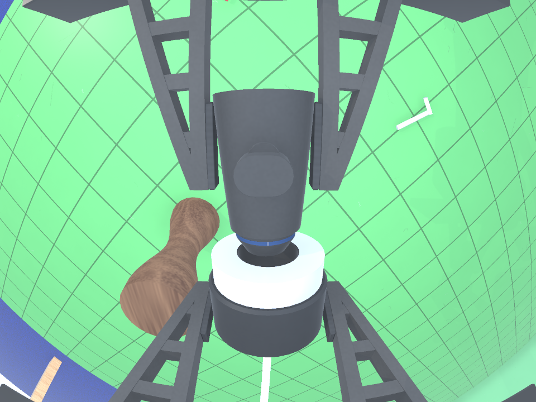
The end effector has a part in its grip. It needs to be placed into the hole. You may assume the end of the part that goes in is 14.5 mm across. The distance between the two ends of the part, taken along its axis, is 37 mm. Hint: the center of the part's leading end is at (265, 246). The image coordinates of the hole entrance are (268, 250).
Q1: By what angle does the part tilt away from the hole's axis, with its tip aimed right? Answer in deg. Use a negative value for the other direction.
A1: 0.6

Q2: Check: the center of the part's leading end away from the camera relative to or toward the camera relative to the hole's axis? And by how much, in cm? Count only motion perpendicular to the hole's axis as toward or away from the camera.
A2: Toward, 0.2 cm

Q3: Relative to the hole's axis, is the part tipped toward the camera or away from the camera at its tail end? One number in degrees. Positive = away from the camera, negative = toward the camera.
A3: 0.0
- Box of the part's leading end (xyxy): [246, 238, 285, 256]
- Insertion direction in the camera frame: [0.00, 0.95, 0.31]
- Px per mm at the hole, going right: 3.8
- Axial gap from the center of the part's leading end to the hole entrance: 0.2 cm
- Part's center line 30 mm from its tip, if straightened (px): (265, 123)
